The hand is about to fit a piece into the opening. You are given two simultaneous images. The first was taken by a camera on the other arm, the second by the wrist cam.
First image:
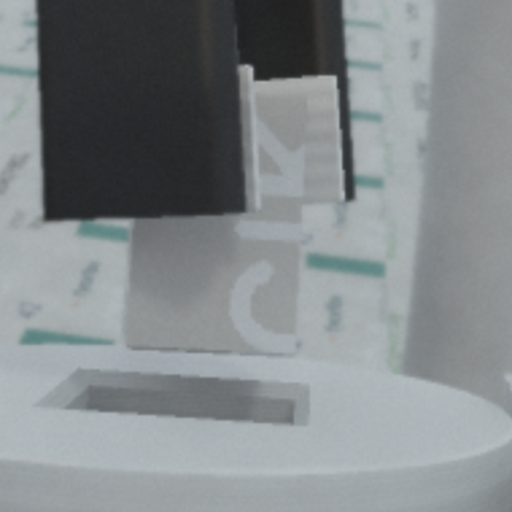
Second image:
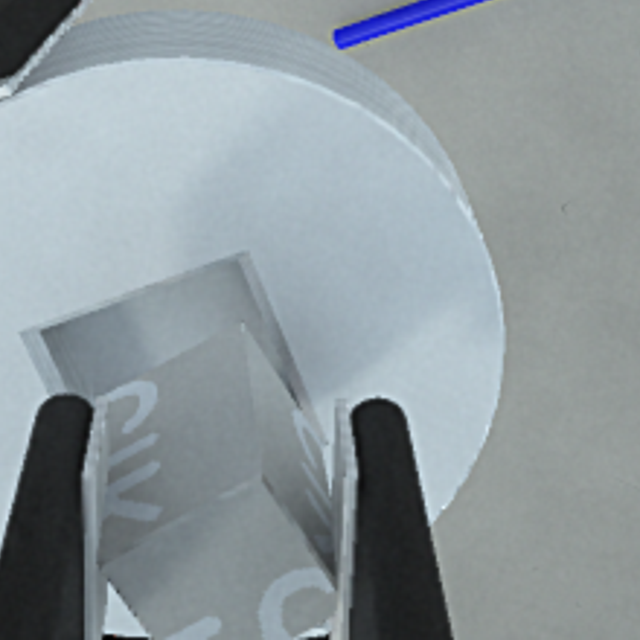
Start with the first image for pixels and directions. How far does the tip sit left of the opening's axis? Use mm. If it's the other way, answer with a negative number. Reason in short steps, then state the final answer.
Tip at (203, 345), opening at (182, 394)
Gap along the axis ≈ 5.0 mm
Pushed straight in, it lands at (201, 390)
Its miss has a component of 18.6 px right
Scale that way ≈ 8.91 px/mm
Offset = 18.6 / 8.91 = 2.1 mm
Answer: -2.1
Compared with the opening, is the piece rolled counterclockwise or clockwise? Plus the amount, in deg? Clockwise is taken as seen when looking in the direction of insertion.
counterclockwise, 9°
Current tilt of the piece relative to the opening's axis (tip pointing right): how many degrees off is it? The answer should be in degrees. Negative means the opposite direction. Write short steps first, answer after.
Tip at (203, 345)
10 mm back along its center line: (208, 256)
If it were straight, that would be at (208, 256)
The difference has a component of 0.2 px right
At about 8.69 px/mm, that's 0.2 / 8.69 = 0.0 mm
Its back end leans asin(0.0 / 10) = 0° that way
Answer: 0
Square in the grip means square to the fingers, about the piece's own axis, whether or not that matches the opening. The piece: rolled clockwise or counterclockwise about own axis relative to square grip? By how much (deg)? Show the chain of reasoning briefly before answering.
Across its tip, its midline runs from (126, 341) to (280, 349)
Square in the fingers, that would run from (136, 338) to (274, 353)
So it's rolled about 31° counterclockwise
Answer: counterclockwise, 31°
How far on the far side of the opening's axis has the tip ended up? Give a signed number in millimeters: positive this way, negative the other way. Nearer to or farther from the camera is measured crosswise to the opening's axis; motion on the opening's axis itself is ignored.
3.4
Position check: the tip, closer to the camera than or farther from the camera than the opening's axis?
farther
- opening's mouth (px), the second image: (176, 389)
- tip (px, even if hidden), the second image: (211, 416)
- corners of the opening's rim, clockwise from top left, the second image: (37, 338), (238, 266), (310, 438), (117, 505)
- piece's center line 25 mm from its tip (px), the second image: (224, 564)
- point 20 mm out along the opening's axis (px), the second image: (176, 499)
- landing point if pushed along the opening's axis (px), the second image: (210, 391)
